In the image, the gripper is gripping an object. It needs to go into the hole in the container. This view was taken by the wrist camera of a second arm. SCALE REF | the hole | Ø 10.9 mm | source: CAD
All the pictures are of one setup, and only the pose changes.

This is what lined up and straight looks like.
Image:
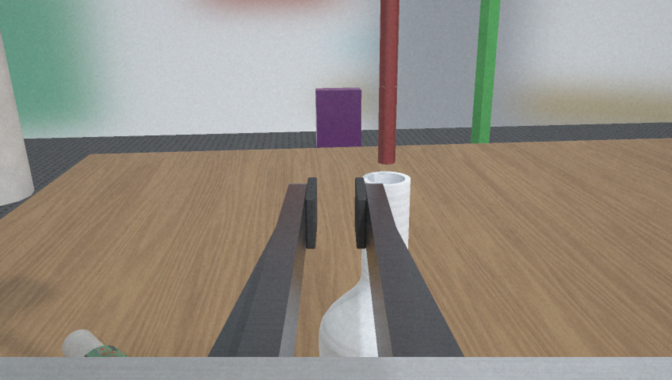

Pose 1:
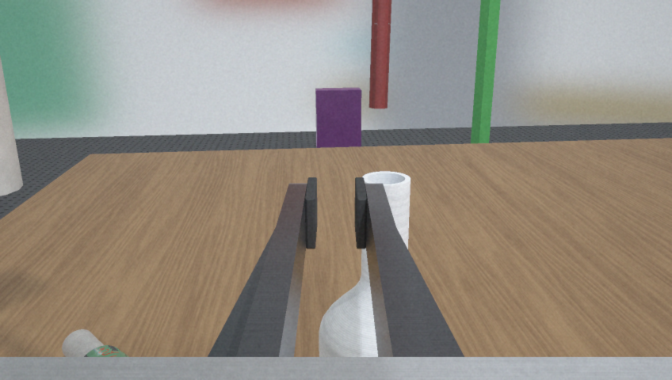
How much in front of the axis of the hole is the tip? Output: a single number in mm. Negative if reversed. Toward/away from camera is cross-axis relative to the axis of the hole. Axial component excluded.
+4.2
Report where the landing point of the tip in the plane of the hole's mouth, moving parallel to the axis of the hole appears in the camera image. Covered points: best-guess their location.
[377, 182]

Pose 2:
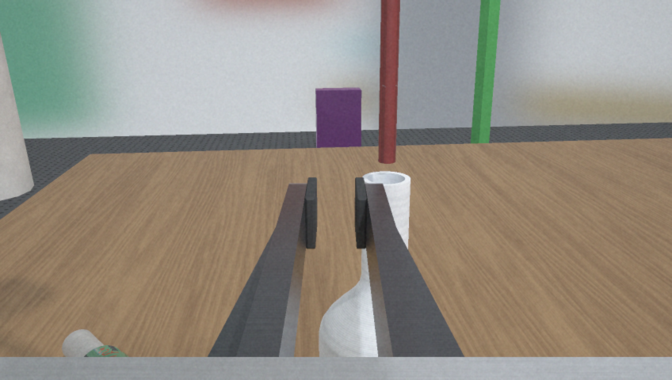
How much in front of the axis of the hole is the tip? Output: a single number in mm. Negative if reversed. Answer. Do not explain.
+0.7
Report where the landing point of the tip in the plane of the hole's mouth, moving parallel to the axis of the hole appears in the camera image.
[386, 179]
